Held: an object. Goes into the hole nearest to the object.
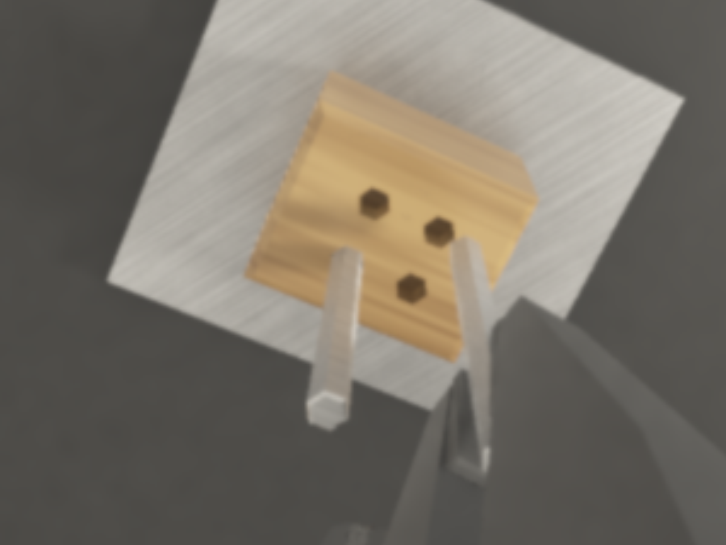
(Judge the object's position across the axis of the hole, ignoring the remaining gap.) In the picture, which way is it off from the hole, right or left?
right

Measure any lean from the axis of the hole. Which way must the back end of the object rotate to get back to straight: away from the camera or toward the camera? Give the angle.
Toward the camera, 3°

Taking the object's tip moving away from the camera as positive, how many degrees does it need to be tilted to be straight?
3°
